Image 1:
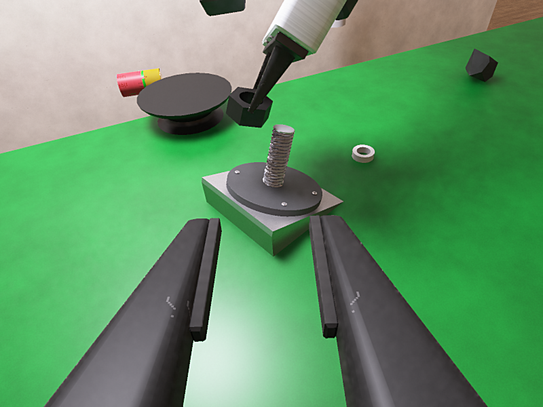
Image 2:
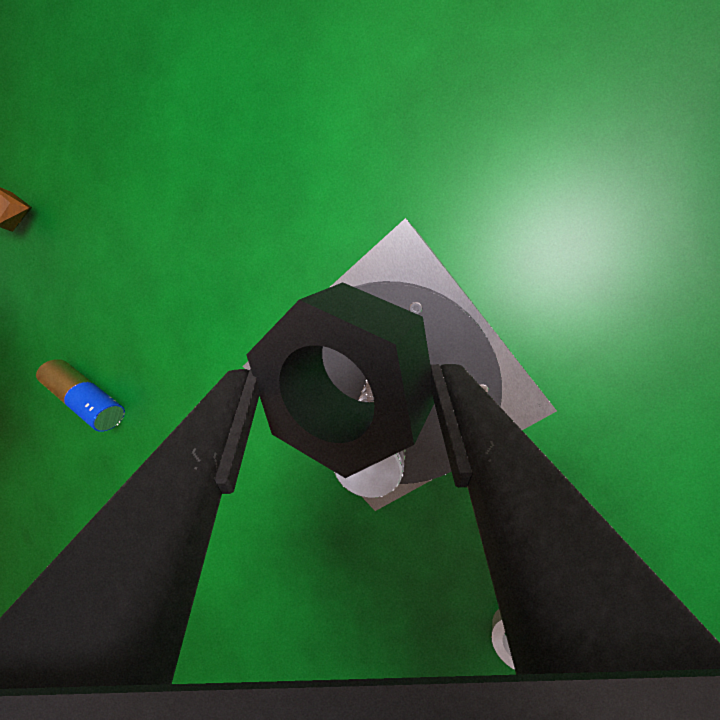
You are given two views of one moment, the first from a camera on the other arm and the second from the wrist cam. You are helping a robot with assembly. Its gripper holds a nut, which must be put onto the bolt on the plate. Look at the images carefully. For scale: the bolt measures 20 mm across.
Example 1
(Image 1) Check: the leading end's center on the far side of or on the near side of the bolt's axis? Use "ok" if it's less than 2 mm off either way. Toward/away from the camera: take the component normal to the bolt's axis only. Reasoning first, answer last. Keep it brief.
Image 1: leading end at (247, 116), bolt at (284, 128)
Image 2: leading end at (361, 362), bolt at (366, 470)
Let g be the gap along the axis, d the offset away from image 1's camera, and s the offset to the right in image 1
s ≈ -32.8 mm
In image 1 it looks 3.3 mm out along the axis: 0.95 g + 0.31 d + 0.02 s = 3.3
In image 2 it looks -7.7 mm across the axis (right is positive): 0.99 d + 0.13 s = -7.7
Solving: g = 5.3 mm, d = -3.5 mm
Answer: Near side
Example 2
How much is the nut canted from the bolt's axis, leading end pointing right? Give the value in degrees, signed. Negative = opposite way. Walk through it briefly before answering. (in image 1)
Leading end at (247, 116)
10 mm back along its center line: (249, 105)
If it were straight, that would be at (249, 104)
The difference has a component of 1.0 px right
At about 1.21 px/mm, that's 1.0 / 1.21 = 0.8 mm
Its back end leans asin(0.8 / 10) = 5° that way, so its leading end points left
Answer: -5
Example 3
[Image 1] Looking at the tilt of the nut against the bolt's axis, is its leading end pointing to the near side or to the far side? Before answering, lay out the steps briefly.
If it were straight, the nut would be seen about 73° from end-on
It's seen about 60° from end-on
Its back end leans 73 - 60 = 13° to the near side, so its leading end points to the far side
Answer: Far side
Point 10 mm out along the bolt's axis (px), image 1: (286, 116)
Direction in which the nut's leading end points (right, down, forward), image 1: [-0.26, 0.69, 0.68]
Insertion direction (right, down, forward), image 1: [-0.19, 0.84, 0.51]
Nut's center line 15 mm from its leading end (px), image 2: (329, 391)
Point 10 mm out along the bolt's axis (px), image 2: (359, 495)
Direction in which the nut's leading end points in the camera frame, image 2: [0.42, -0.35, 0.84]
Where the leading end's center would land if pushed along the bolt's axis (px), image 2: (365, 355)
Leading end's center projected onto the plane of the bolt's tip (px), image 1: (246, 122)
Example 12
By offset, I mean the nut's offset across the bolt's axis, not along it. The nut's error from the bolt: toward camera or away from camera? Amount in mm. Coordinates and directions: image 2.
Toward camera, 31.4 mm.
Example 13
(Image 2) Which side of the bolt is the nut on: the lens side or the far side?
the lens side
